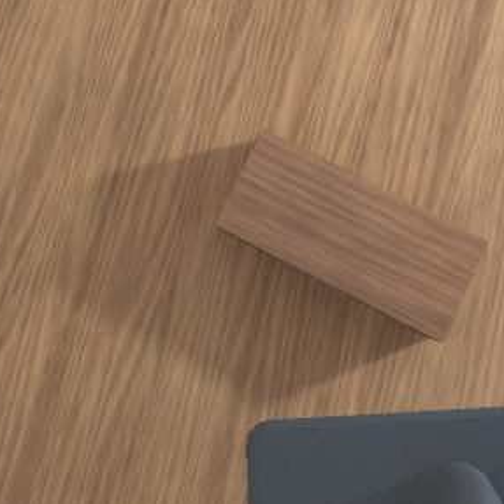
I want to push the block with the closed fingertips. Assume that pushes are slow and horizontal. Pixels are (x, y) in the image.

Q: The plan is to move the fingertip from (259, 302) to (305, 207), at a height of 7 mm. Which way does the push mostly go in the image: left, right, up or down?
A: up

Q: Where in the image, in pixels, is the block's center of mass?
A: (347, 234)

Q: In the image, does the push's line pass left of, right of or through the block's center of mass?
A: Left of it

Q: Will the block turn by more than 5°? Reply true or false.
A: true
